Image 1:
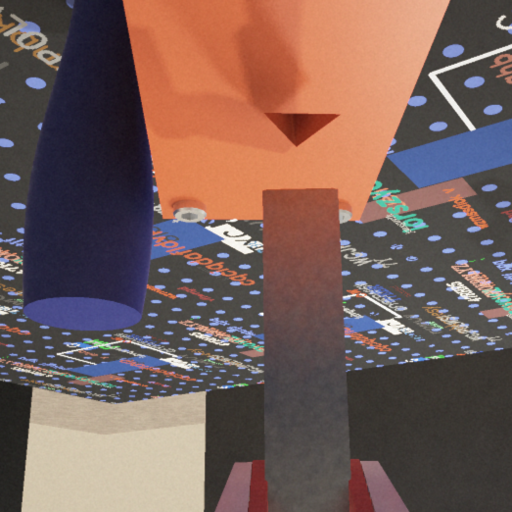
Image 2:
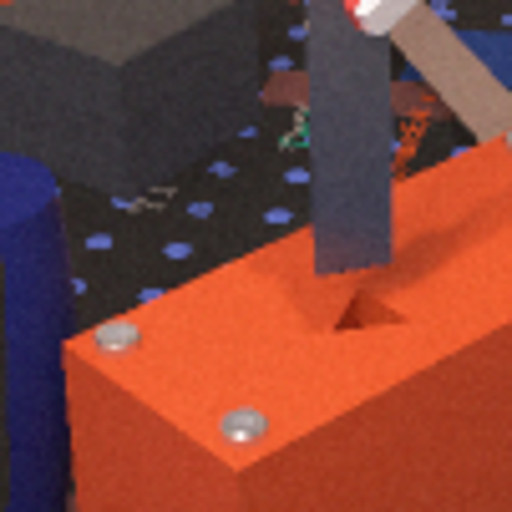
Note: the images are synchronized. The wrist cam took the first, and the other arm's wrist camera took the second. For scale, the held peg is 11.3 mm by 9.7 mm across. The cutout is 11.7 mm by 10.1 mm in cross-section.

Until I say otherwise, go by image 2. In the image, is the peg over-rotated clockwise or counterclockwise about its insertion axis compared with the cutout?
counterclockwise
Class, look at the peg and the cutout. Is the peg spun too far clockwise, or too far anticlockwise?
anticlockwise
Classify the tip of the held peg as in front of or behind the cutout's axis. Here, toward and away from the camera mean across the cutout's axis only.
In front
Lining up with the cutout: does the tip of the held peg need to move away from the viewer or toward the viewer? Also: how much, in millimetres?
2.2 mm away
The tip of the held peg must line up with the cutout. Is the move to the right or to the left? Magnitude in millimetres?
2.6 mm right
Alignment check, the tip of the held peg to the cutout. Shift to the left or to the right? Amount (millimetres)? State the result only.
2.6 mm right
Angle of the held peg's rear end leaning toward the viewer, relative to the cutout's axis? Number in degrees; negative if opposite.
0
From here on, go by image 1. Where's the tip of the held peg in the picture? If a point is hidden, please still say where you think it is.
(299, 197)
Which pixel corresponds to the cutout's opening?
(300, 125)
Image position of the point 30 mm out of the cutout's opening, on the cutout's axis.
(305, 312)
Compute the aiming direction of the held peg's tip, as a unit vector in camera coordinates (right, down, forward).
[-0.01, -0.94, 0.33]
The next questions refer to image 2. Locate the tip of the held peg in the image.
(347, 260)
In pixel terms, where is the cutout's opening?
(367, 313)
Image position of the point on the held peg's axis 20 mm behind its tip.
(344, 134)
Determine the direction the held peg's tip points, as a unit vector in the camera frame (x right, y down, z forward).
[0.00, 0.89, 0.45]
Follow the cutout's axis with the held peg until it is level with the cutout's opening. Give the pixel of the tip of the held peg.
(349, 323)
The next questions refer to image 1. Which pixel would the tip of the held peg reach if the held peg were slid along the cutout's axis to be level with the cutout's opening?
(298, 136)
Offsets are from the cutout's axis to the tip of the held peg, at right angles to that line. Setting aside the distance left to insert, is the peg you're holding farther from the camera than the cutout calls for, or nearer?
Farther
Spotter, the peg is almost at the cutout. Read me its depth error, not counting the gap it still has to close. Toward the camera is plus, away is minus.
-3.4 mm
